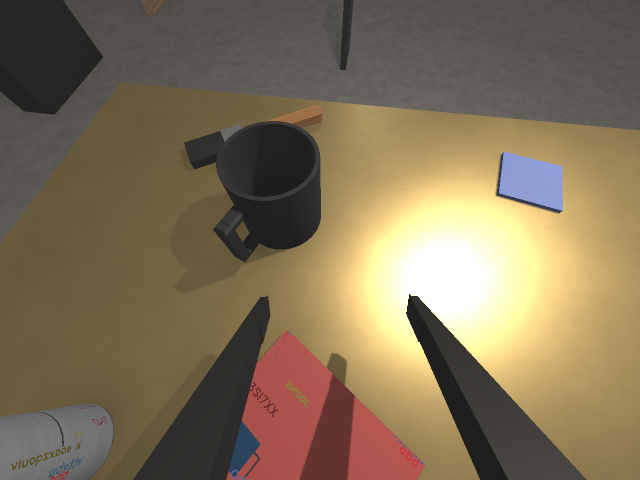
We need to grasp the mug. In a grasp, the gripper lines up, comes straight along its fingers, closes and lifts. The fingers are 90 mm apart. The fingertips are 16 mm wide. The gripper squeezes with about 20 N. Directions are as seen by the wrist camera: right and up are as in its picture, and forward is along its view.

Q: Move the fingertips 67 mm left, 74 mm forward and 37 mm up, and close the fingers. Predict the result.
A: It's held firmly, and lifts cleanly.

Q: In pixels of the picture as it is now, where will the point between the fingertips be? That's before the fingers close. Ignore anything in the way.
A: [260, 245]

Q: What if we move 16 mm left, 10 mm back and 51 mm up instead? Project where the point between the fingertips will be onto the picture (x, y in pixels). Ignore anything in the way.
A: [312, 226]

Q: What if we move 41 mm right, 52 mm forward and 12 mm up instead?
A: [382, 275]
